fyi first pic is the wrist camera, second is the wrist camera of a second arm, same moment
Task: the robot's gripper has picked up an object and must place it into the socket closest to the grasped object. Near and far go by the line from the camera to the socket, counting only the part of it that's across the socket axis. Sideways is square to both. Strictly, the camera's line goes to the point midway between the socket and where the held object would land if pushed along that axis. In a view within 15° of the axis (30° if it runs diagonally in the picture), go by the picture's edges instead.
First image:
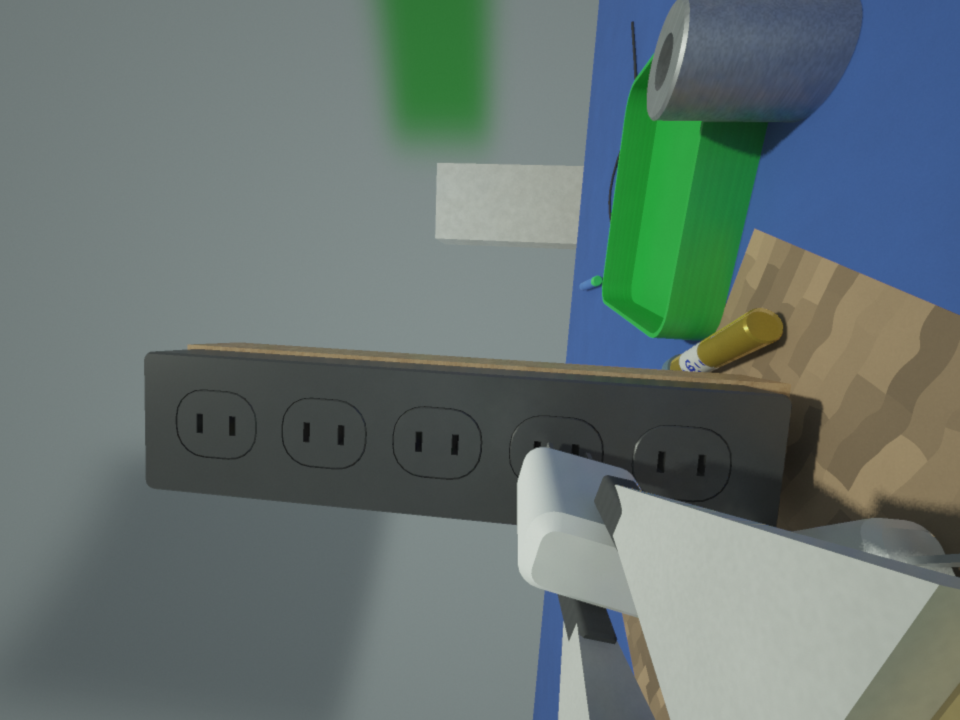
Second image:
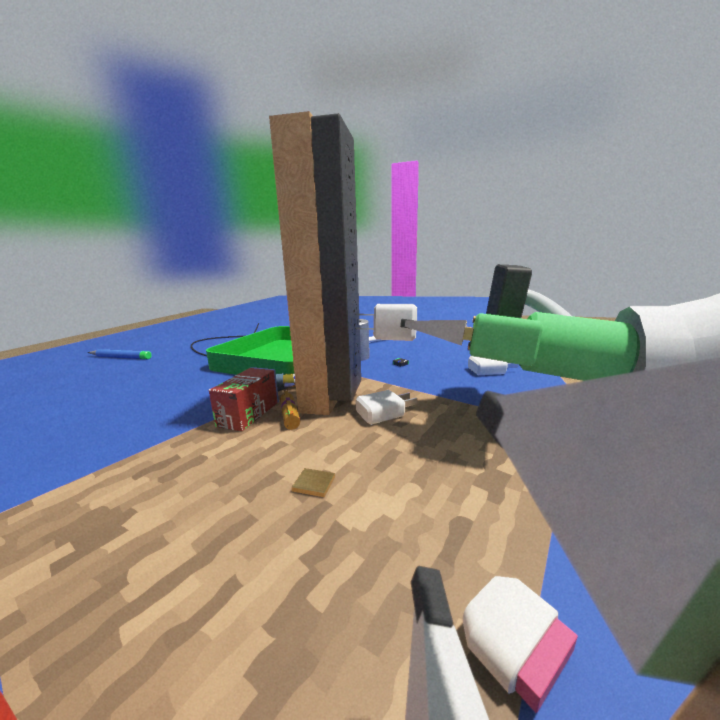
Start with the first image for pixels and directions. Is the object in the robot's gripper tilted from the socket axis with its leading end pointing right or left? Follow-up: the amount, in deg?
2 degrees right
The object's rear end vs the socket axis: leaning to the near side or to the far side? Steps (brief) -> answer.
If it were straight, the object would be seen about 20° from end-on
It's seen about 25° from end-on
Its rear end leans 25 - 20 = 5° to the far side, so its leading end points to the near side
=> Far side
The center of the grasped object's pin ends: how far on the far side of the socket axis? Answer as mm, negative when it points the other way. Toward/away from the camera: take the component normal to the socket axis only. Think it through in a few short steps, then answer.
The first image: leading end at (566, 455), socket at (555, 453)
The second image: leading end at (356, 321), socket at (354, 317)
Let g be the gap along the axis, d the offset away from the first image's camera, and s the offset to the right in the first image
s ≈ 2.8 mm
In the first image it looks 1.8 mm out along the axis: 0.33 g + 0.94 d - 0.03 s = 1.8
In the second image it looks 1.6 mm out along the axis: 0.98 g - 0.16 d + 0.12 s = 1.6
Solving: g = 1.5 mm, d = 1.5 mm
=> 1.5
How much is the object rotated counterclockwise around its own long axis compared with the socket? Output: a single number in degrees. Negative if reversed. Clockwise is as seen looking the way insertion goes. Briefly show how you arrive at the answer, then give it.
Across its leading end, its midline runs from (545, 450) to (586, 461)
Matched to the socket, that would run from (544, 454) to (587, 457)
So it's rolled about 12° clockwise
=> -12
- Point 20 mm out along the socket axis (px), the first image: (563, 475)
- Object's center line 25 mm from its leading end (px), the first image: (578, 494)
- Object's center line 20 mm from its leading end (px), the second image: (377, 321)
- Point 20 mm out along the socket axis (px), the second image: (376, 318)
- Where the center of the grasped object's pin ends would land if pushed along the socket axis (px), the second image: (354, 321)
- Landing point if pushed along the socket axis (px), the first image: (565, 454)
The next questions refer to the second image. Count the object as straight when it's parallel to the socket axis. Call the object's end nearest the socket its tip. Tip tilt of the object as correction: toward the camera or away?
As correction, the tip should be tilted 5° toward the camera.
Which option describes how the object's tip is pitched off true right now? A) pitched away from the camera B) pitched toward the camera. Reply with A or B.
A
